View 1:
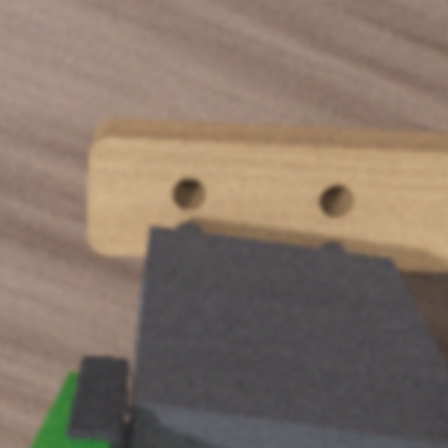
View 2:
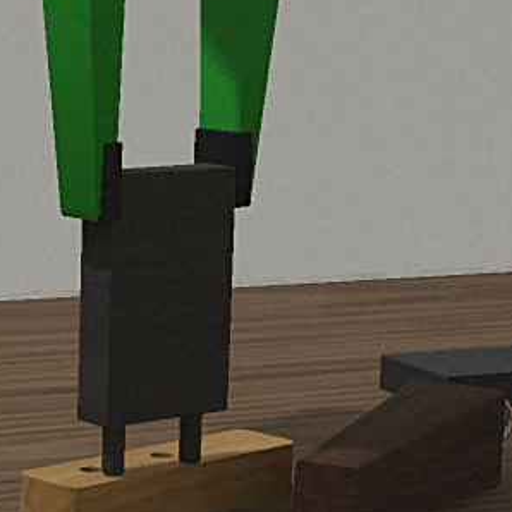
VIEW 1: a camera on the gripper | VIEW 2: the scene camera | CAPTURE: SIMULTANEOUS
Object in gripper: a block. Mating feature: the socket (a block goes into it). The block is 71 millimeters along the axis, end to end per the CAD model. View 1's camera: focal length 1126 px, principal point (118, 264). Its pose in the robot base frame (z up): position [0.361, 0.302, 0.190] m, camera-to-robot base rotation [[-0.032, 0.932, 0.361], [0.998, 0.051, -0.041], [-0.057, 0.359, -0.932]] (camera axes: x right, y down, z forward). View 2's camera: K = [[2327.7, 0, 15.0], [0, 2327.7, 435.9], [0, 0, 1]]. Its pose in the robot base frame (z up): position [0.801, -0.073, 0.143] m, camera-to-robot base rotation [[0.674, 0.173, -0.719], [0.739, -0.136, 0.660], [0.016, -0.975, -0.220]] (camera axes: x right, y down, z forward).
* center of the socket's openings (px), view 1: (262, 197)
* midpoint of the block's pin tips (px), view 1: (259, 245)
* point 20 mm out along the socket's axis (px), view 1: (271, 239)
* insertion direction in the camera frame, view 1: [0.06, -0.36, 0.93]
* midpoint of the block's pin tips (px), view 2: (151, 467)
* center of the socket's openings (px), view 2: (127, 462)
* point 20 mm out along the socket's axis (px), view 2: (129, 381)
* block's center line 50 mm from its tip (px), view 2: (157, 259)
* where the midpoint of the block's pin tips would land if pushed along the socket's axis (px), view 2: (151, 468)
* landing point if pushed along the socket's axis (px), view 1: (259, 244)
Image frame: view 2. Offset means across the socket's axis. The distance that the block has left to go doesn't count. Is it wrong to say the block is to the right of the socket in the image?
No
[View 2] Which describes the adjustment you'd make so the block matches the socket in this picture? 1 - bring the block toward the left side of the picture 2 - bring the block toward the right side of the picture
1
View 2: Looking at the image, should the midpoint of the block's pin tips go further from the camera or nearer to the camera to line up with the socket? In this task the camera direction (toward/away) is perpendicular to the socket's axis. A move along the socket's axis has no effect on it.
further
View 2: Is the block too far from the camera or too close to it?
Too close to the camera, by 6 mm.
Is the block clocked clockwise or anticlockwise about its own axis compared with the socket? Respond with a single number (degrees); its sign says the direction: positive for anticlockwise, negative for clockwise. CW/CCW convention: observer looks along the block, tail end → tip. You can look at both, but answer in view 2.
-5.4
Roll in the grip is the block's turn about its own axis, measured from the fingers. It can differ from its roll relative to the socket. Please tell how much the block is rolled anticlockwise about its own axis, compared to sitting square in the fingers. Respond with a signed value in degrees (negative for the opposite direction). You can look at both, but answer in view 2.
-5.4
